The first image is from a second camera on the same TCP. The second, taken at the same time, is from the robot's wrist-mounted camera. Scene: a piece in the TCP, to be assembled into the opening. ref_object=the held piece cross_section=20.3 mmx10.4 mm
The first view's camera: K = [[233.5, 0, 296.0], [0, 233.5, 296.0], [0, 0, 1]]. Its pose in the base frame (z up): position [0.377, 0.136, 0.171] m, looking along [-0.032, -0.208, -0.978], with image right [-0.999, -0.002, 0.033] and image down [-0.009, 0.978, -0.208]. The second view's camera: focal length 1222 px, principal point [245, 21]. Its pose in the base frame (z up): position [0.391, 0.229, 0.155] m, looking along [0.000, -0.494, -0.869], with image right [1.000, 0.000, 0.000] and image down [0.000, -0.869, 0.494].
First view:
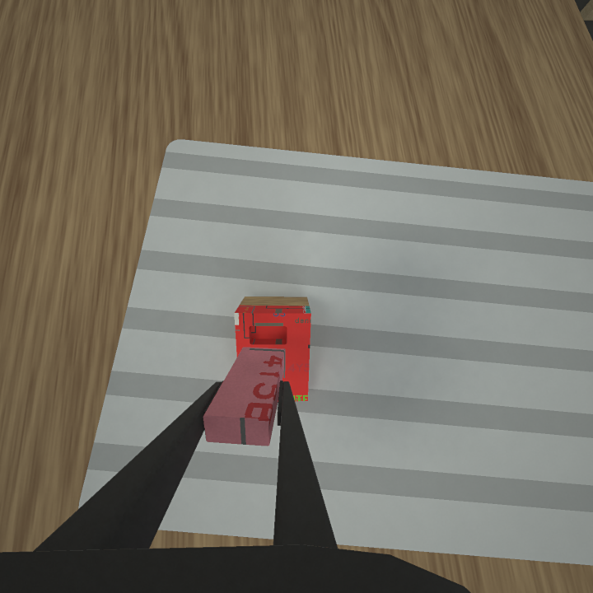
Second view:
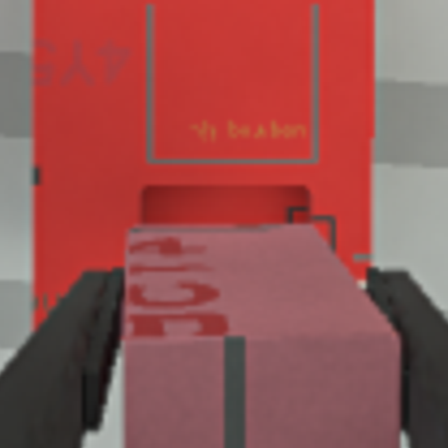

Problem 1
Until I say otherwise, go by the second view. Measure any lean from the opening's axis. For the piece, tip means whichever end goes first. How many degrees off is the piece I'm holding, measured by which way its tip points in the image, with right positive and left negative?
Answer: -5°

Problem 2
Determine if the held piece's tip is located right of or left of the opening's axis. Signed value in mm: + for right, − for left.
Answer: 0.0

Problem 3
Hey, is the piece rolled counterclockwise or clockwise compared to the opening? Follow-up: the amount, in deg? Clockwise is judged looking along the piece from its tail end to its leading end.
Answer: 0°
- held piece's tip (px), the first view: [263, 357]
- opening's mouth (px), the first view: [268, 335]
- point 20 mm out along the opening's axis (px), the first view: [264, 353]
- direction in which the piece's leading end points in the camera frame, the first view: [0.06, -0.28, 0.96]
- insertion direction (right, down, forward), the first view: [-0.03, -0.29, 0.96]
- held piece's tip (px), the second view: [221, 273]
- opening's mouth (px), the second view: [225, 231]
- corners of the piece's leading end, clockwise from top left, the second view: [126, 226], [315, 223], [315, 319], [126, 323]
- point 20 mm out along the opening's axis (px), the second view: [222, 265]
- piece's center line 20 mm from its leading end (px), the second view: [237, 322]
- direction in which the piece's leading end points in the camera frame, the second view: [-0.09, -0.02, 1.00]
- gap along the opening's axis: 23.6 mm
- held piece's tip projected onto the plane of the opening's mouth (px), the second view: [225, 232]
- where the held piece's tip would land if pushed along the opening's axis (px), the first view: [268, 335]
